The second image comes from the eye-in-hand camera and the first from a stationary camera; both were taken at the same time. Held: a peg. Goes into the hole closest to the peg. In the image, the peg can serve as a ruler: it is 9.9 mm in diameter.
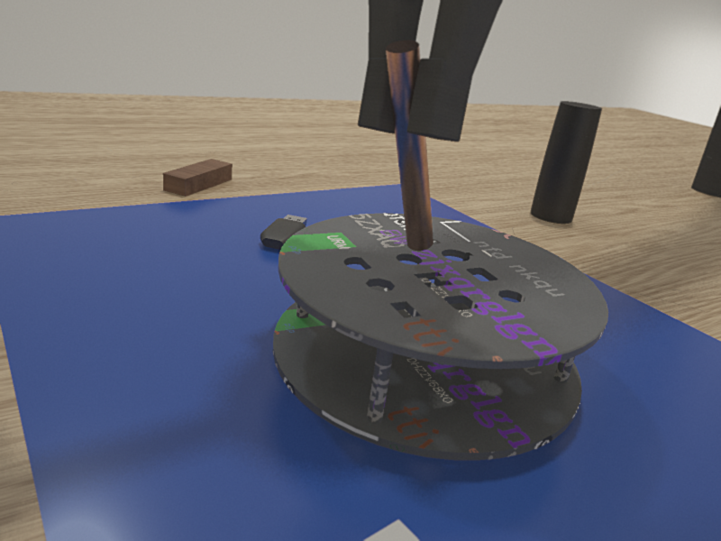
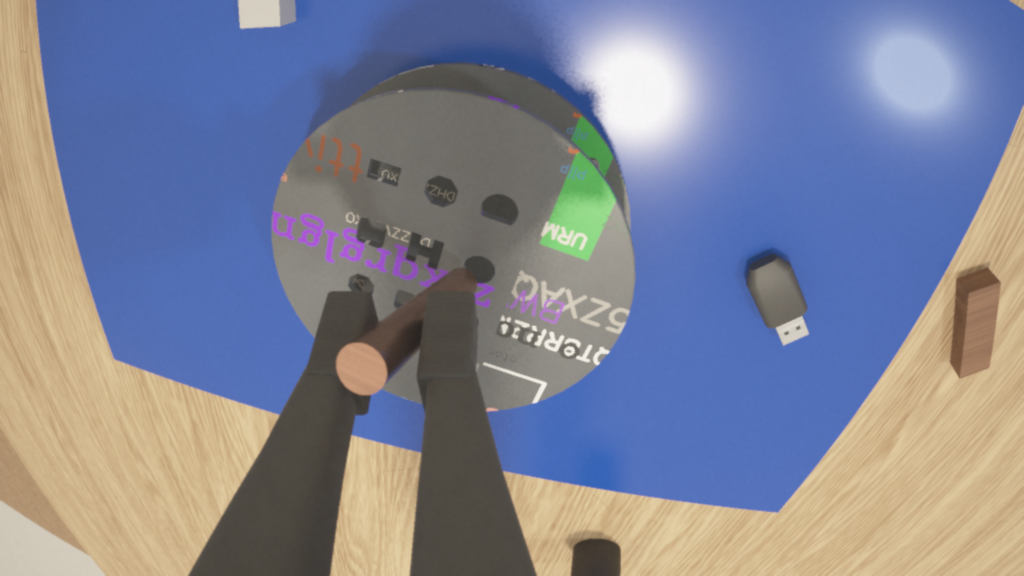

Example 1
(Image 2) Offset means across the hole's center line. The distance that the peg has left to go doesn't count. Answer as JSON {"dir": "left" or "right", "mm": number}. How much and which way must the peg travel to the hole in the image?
{"dir": "right", "mm": 3.7}

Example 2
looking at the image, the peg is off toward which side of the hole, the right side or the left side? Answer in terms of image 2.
the left side

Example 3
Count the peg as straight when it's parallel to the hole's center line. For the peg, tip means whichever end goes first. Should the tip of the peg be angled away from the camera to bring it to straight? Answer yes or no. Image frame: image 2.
no

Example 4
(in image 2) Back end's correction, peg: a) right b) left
a

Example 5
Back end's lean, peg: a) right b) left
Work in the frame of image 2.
b
